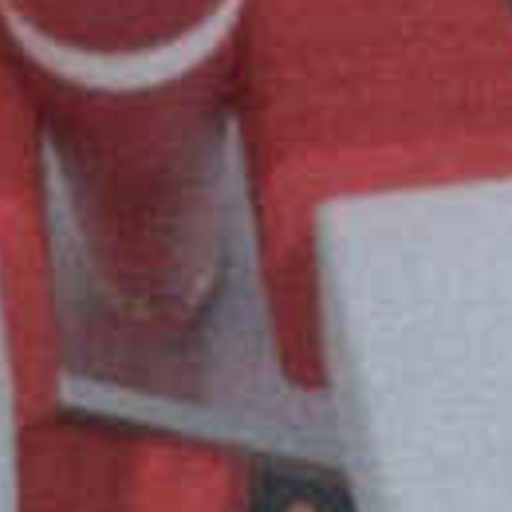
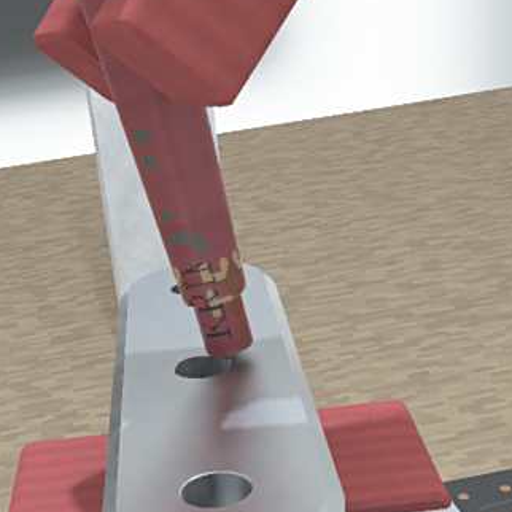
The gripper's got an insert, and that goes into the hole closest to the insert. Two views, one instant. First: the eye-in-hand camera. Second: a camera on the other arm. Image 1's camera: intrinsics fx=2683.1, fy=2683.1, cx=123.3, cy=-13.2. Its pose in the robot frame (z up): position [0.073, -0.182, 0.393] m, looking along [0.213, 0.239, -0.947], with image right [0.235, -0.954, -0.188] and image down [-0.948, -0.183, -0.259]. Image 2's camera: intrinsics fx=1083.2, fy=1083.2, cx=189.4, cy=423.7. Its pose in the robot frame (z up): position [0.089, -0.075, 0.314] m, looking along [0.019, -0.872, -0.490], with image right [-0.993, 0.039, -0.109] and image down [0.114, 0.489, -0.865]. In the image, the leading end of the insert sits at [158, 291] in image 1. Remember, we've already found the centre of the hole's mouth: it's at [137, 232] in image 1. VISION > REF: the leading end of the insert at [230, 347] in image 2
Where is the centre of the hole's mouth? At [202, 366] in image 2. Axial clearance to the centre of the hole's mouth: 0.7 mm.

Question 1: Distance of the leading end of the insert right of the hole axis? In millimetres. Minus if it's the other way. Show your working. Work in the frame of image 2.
Tip at [230, 347], hole at [202, 366]
Gap along the axis ≈ 0.7 mm
Pushed straight in, it lands at [231, 355]
Its miss has a component of 29.7 px right
Scale that way ≈ 12.0 px/mm
Offset = 29.7 / 12.0 = 2.5 mm
Final answer: 2.5
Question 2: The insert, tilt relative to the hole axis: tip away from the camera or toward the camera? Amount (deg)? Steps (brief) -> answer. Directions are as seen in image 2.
If it were straight, the insert would be seen about 68° from end-on
It's seen about 71° from end-on
Its rear end leans 71 - 68 = 3° away from the camera, so its tip points toward the camera
Final answer: Toward, 3 degrees
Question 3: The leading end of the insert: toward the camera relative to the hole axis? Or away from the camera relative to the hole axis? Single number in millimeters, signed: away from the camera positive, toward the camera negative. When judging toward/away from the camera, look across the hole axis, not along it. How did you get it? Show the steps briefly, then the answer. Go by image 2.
Tip at [230, 347], hole at [202, 366]
Gap along the axis ≈ 0.7 mm
Pushed straight in, it lands at [231, 355]
Its miss has a component of 7.9 px away from the camera
Scale that way ≈ 4.61 px/mm
Offset = 7.9 / 4.61 = 1.7 mm
Final answer: 1.7
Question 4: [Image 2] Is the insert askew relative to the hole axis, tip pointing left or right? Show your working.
Tip at [230, 347]
20 mm back along its center line: [162, 110]
If it were straight, that would be at [204, 103]
The difference has a component of 42.5 px left
At about 13.13 px/mm, that's 42.5 / 13.13 = 3.2 mm
Its rear end leans asin(3.2 / 20) = 9° that way, so its tip points right
Final answer: Right
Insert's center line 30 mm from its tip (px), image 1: [129, 44]
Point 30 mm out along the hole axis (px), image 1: [33, 92]
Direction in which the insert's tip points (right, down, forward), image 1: [0.05, 0.39, 0.92]
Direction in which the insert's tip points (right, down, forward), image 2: [0.27, 0.88, 0.39]
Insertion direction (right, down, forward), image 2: [0.11, 0.89, 0.43]
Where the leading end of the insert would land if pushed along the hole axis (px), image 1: [160, 293]
